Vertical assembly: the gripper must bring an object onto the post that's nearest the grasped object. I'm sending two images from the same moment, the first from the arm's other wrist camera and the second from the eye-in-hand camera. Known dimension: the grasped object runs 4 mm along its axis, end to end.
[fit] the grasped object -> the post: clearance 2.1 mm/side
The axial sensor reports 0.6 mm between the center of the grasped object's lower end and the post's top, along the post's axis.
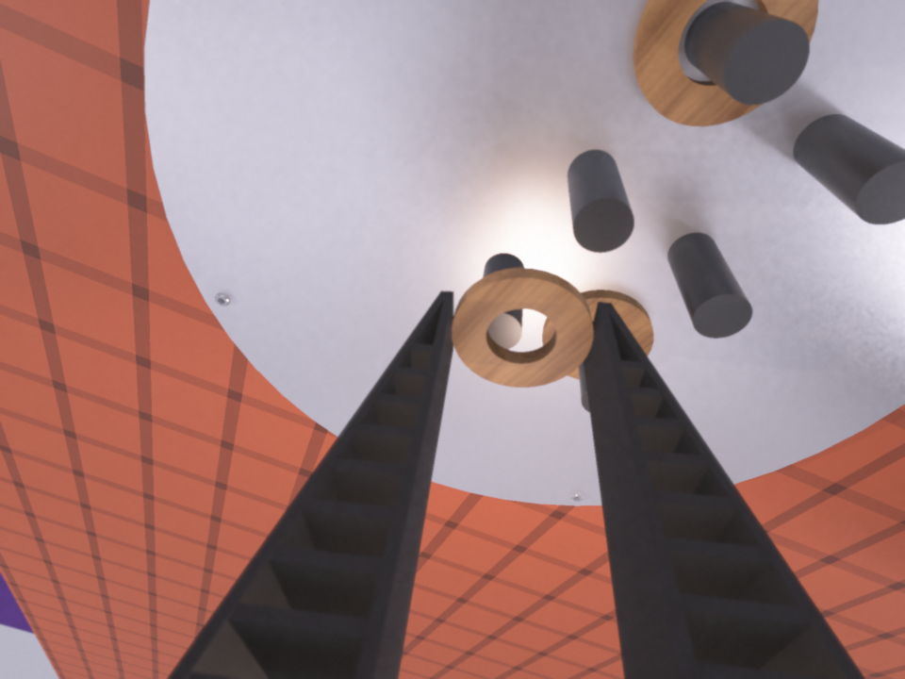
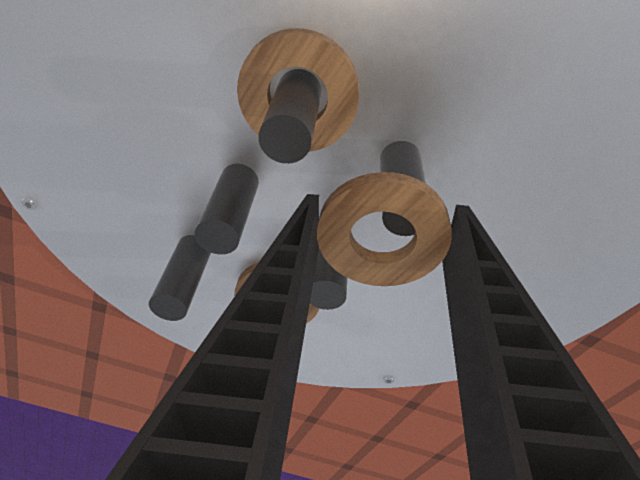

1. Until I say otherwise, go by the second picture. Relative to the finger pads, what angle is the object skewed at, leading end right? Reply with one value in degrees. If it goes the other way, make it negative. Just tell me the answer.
0.0
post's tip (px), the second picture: (406, 217)
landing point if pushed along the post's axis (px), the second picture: (382, 225)
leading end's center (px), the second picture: (383, 227)
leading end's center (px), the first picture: (521, 325)
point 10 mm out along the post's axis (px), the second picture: (409, 243)
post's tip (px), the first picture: (497, 332)
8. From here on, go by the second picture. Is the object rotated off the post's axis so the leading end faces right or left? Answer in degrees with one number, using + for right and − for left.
1.7
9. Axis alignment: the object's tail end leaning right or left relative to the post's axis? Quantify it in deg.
left, 1.7 degrees
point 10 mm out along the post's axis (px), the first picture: (494, 359)
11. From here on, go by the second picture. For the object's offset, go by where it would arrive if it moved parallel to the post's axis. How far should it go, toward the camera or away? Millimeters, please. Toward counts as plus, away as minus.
+2.1 mm
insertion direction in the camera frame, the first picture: [0.14, -0.63, 0.77]
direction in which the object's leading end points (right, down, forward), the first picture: [0.11, -0.63, 0.77]
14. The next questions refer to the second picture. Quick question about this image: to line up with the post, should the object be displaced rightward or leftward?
It should be displaced rightward.
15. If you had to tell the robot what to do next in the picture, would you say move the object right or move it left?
I'd say move it right.
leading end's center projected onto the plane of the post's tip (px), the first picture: (521, 324)
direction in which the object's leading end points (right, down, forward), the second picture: [0.11, -0.63, 0.77]
